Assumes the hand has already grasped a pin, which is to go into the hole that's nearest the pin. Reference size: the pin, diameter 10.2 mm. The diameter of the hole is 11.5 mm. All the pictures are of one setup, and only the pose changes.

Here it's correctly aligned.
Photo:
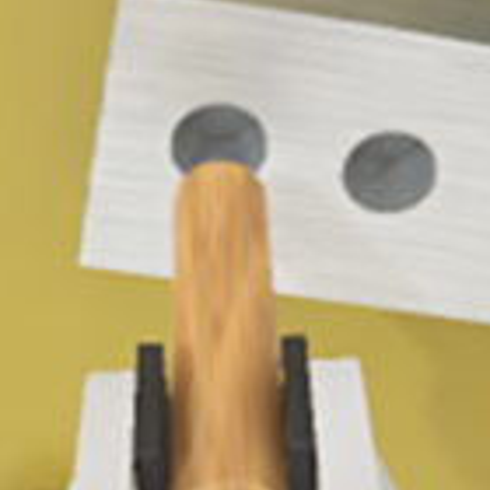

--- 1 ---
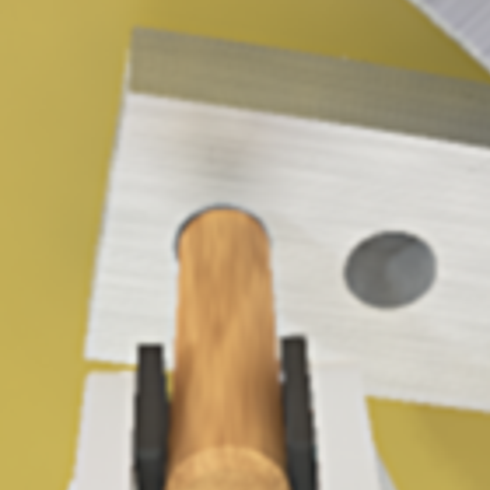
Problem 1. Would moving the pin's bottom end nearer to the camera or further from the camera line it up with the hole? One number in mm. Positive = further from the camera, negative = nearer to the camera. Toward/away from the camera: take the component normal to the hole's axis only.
4.7
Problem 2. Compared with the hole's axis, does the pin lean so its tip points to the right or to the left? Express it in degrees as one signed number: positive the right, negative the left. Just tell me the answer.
0
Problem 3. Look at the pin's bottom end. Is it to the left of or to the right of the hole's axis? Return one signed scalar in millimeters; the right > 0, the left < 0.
0.3
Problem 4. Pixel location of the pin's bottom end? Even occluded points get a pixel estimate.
(224, 247)
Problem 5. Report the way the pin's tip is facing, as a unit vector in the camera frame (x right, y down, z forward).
[0.01, -0.46, 0.89]

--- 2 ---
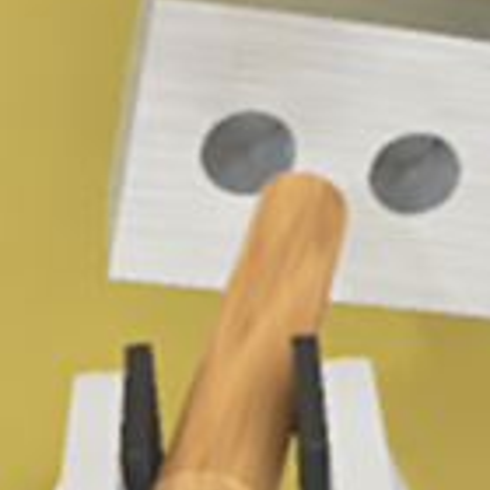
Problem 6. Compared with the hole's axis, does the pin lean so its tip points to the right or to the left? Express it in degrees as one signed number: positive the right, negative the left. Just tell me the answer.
16
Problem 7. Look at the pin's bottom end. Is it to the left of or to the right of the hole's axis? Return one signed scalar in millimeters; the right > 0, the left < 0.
4.8
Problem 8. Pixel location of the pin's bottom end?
(304, 206)
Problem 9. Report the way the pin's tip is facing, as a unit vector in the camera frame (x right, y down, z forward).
[0.21, -0.58, 0.79]

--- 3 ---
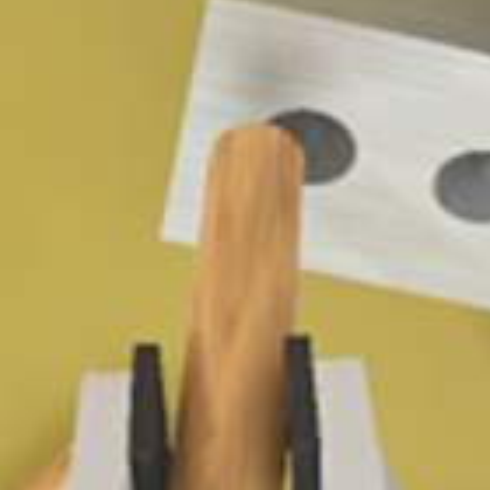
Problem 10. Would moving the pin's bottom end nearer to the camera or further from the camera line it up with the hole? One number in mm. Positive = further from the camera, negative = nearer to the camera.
2.9
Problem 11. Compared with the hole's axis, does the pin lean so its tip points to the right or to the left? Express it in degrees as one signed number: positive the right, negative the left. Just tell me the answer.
-3
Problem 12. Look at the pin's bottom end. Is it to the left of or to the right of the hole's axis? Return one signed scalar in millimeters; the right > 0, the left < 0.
-5.2
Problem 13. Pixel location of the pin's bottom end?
(256, 153)
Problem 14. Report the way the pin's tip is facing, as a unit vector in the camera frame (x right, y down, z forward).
[0.09, -0.73, 0.68]
